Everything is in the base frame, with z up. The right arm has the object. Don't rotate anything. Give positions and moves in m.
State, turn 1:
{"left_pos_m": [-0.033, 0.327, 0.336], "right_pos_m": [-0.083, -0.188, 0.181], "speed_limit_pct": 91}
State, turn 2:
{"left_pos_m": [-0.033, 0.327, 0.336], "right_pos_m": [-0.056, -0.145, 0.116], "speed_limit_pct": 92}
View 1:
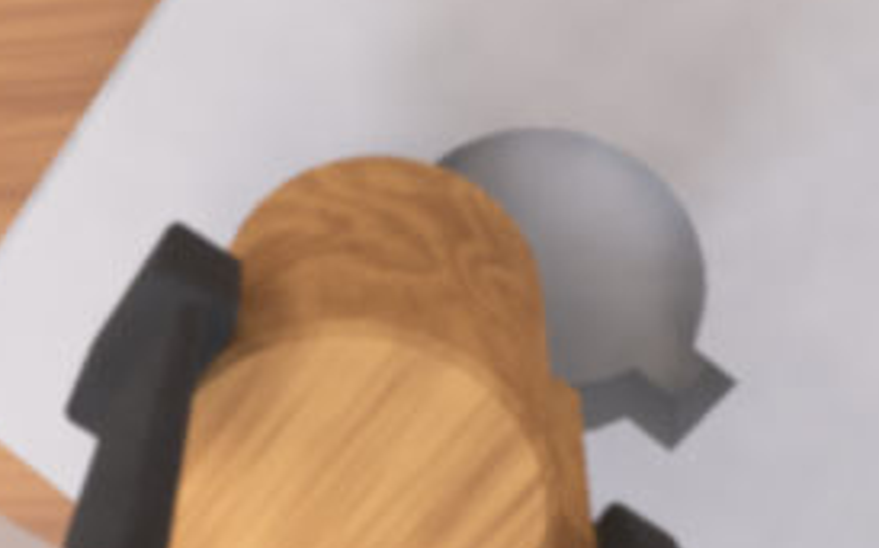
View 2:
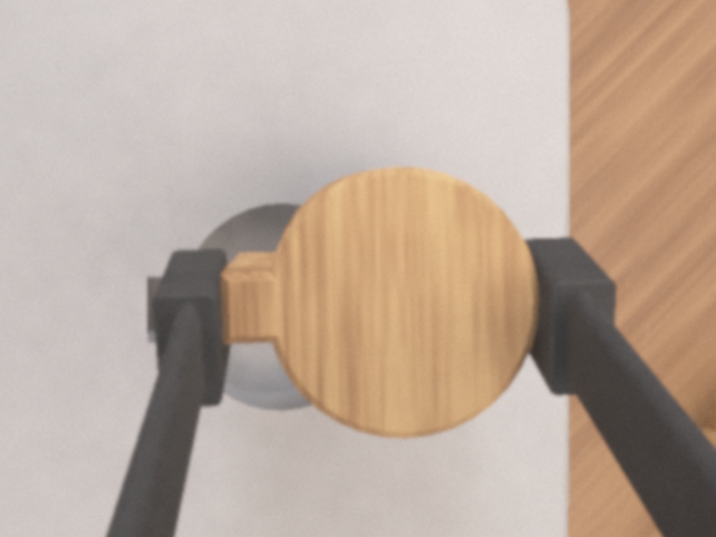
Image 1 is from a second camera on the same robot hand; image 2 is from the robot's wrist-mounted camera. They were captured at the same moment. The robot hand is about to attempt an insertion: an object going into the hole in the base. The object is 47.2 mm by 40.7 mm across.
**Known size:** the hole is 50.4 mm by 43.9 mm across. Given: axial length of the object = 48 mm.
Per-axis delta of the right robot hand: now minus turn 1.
[0.027, 0.043, -0.065]
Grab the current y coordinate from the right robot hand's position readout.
-0.145
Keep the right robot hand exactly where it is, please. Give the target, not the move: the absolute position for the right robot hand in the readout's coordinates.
[-0.056, -0.145, 0.116]
